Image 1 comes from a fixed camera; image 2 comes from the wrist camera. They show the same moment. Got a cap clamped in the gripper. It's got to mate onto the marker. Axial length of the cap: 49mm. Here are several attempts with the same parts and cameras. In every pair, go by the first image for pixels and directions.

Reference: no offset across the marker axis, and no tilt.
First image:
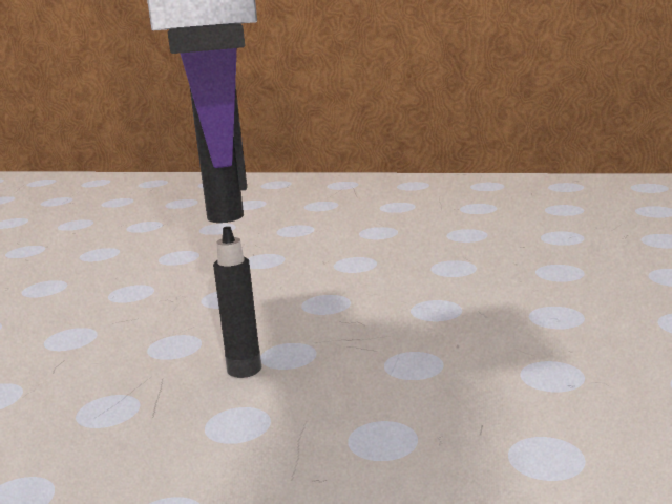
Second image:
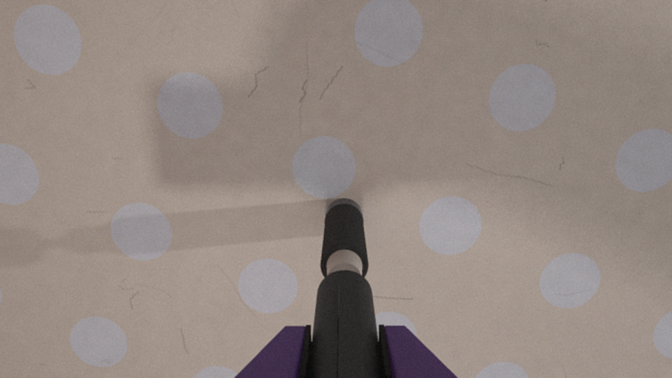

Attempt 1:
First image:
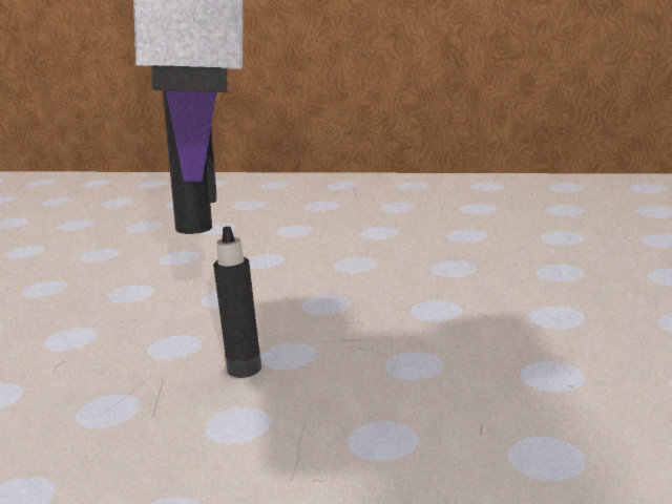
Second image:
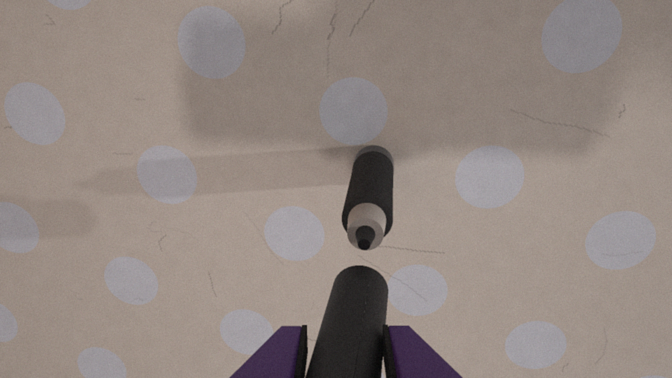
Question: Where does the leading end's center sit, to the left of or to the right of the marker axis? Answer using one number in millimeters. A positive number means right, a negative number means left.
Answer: -12
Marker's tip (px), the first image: (226, 227)
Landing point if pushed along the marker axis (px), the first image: (194, 230)

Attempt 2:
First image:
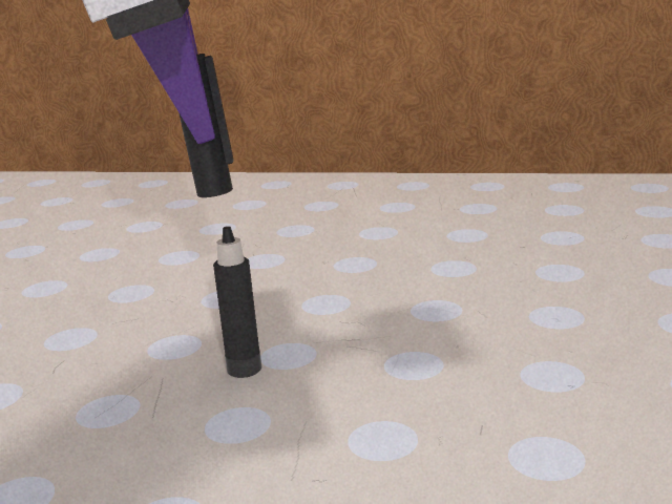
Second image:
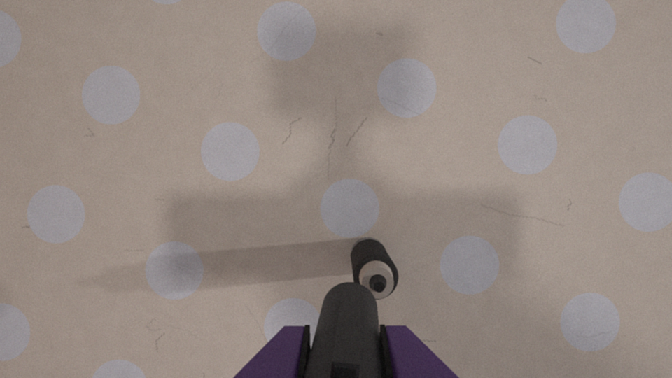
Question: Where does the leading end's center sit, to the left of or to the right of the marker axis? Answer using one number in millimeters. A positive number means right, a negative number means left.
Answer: -3
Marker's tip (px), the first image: (226, 227)
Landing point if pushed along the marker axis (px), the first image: (219, 222)

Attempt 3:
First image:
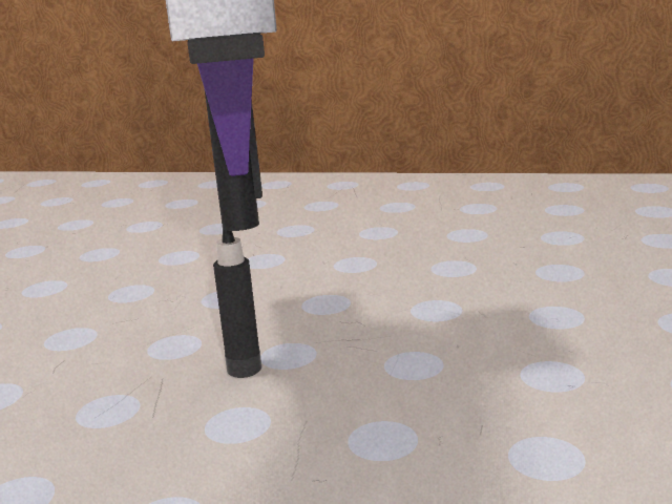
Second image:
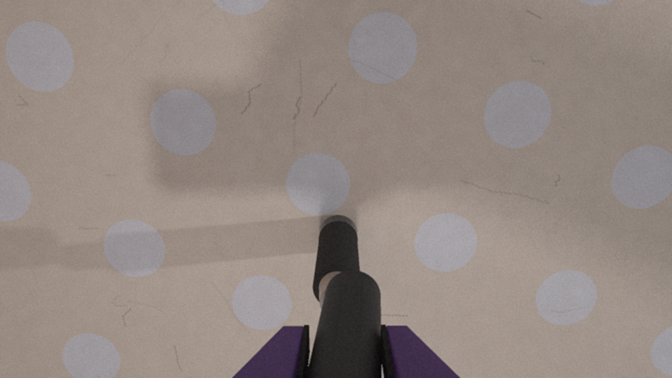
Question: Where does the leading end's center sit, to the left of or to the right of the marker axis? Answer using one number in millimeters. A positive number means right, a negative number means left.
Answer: 5
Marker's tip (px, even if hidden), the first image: (226, 227)
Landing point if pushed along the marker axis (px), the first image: (241, 229)

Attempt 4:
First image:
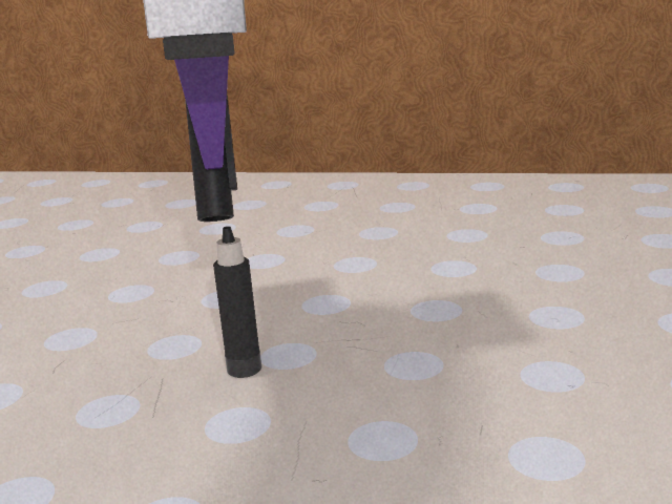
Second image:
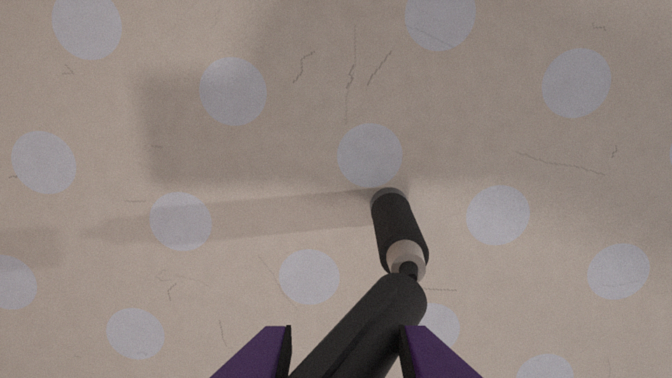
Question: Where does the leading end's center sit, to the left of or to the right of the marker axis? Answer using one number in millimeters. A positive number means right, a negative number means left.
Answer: -4
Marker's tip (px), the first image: (226, 227)
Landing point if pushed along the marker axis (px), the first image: (216, 226)

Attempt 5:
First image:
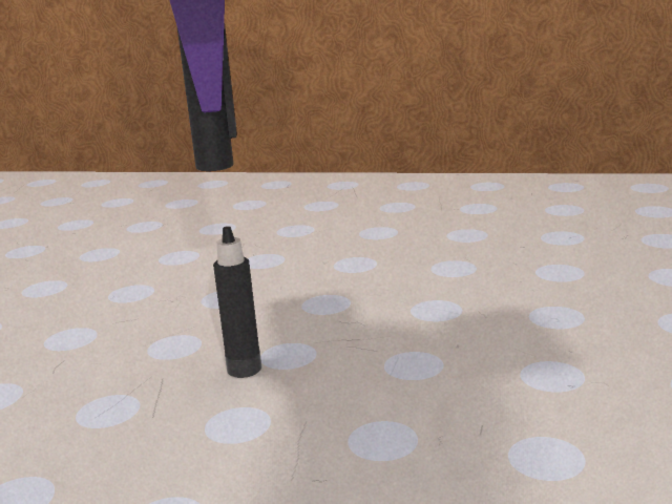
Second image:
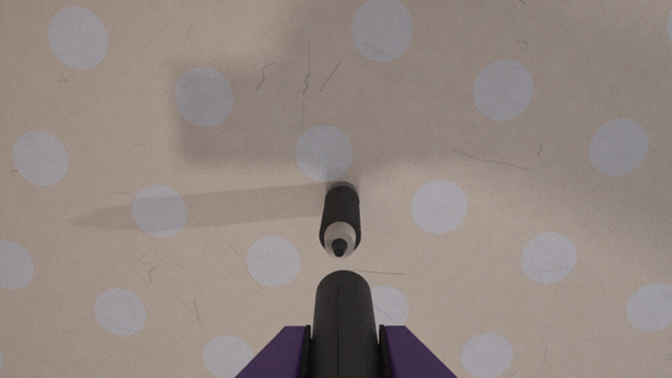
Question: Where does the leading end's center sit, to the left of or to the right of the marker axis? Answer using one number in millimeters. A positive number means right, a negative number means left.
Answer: -2
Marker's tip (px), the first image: (226, 227)
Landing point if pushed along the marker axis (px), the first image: (222, 229)
